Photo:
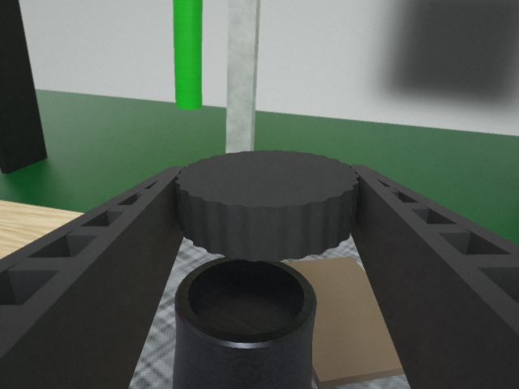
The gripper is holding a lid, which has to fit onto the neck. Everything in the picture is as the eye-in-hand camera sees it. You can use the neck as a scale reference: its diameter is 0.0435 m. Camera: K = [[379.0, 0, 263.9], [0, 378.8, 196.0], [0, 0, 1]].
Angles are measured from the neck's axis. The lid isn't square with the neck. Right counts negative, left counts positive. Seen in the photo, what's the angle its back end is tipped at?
4°
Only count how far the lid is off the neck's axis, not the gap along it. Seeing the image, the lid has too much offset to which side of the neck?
The right
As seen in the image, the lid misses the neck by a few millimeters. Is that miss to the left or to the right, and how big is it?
To the right, 4.8 mm
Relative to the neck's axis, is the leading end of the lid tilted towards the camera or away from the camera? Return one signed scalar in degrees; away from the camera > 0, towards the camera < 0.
-2
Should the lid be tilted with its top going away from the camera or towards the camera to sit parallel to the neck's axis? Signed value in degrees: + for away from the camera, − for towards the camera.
-2
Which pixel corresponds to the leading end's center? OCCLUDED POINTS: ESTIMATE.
x=267, y=216
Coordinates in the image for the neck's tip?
x=246, y=292
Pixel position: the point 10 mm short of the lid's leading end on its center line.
x=267, y=183
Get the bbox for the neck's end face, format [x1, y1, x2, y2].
[177, 255, 313, 343]
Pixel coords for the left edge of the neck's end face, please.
x=179, y=288
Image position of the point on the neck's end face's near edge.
x=242, y=343
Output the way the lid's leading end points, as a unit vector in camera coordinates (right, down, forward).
[0.01, 0.93, 0.36]
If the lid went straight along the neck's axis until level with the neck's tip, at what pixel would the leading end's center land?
x=262, y=293
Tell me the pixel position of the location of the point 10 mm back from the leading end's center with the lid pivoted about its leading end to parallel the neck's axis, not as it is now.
x=269, y=183
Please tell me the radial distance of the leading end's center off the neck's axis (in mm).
4.8 mm
